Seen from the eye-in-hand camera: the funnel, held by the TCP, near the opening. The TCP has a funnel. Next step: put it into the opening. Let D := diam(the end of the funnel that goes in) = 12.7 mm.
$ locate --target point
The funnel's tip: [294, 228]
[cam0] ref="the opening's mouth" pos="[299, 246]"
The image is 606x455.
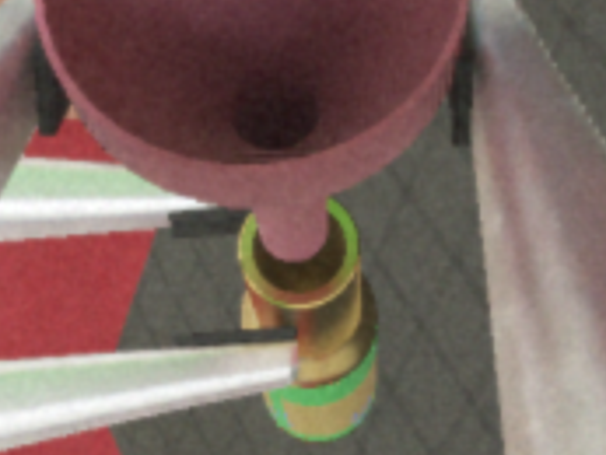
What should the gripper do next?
It's lined up and straight, so push it straight in.

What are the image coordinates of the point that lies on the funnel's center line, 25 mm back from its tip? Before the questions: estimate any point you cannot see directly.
[285, 171]

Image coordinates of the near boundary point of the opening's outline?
[306, 292]

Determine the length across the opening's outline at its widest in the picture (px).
95

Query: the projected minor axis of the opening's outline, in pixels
91

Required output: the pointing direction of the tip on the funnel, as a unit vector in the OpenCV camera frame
[0.00, 0.45, 0.89]

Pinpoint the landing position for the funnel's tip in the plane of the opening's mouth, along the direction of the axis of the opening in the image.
[296, 245]

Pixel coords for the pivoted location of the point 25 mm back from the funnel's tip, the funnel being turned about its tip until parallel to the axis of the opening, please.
[285, 171]

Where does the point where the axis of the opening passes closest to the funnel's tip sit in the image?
[296, 229]
